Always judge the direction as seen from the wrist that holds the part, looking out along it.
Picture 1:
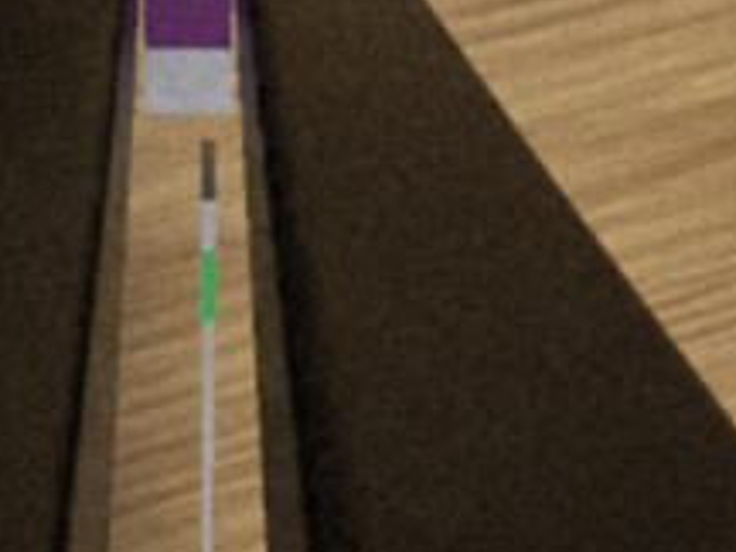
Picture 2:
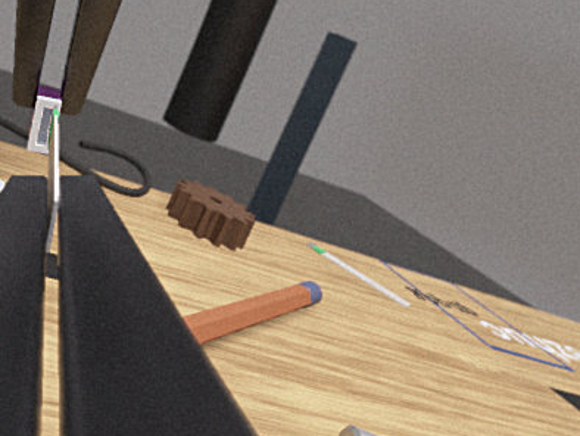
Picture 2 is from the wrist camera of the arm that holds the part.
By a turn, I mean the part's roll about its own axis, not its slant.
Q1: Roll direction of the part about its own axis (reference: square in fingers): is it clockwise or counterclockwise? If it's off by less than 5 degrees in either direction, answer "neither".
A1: clockwise

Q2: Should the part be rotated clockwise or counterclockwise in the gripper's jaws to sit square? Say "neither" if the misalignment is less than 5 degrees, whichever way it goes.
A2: counterclockwise
